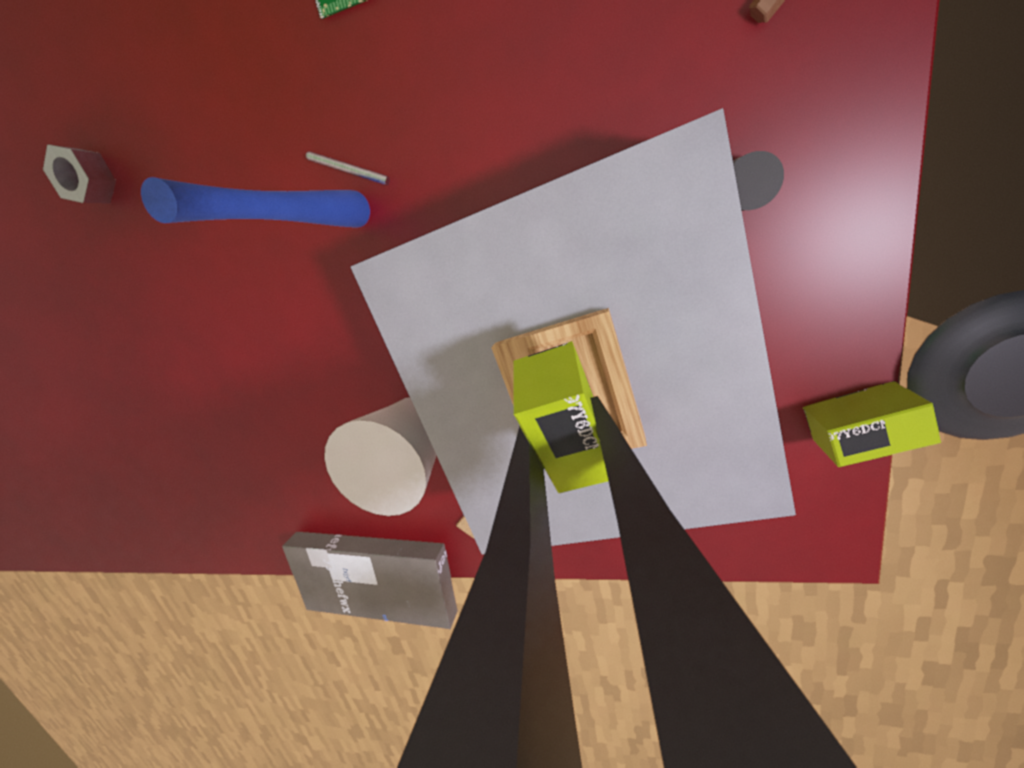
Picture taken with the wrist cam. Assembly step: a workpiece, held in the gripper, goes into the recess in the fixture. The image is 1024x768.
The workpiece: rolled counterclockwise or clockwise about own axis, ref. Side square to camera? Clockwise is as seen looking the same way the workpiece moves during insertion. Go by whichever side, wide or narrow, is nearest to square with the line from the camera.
Counterclockwise
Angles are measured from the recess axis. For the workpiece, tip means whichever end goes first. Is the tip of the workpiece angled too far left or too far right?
Too far left
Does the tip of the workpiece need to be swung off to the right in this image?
Yes.
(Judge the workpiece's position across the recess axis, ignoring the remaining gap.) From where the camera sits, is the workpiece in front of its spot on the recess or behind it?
in front
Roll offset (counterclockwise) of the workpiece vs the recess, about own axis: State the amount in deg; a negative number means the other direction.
+1
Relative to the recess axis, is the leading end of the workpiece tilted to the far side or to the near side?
Near side
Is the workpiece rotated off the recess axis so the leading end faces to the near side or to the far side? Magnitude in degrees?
15 degrees to the near side
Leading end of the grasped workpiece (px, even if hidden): (561, 392)
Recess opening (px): (578, 392)
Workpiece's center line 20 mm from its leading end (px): (566, 427)
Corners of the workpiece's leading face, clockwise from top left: (516, 360), (570, 342), (600, 420), (553, 433)
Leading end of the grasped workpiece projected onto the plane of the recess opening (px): (565, 377)
